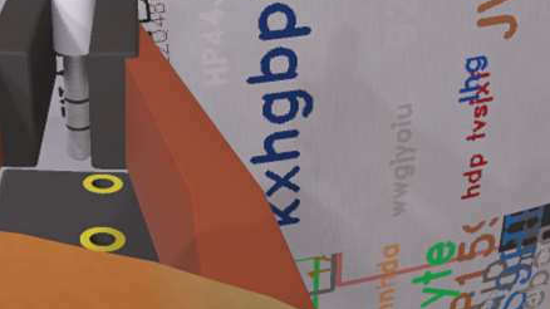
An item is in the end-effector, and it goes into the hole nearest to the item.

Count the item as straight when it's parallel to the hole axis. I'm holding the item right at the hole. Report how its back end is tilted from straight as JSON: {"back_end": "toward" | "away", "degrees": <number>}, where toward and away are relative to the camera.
{"back_end": "toward", "degrees": 7}
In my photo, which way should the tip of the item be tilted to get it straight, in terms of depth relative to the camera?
Toward the camera
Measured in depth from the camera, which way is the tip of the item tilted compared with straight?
Away from the camera
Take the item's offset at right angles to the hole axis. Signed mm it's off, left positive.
6.0 mm
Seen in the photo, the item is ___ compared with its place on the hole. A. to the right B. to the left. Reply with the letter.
B
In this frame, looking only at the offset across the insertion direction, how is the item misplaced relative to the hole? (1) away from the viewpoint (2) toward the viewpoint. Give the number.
2
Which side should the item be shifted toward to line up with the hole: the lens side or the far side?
the far side
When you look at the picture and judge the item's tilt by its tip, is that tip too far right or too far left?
The tip is too far right.
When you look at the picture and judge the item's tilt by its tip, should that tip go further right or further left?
The tip should go further left.
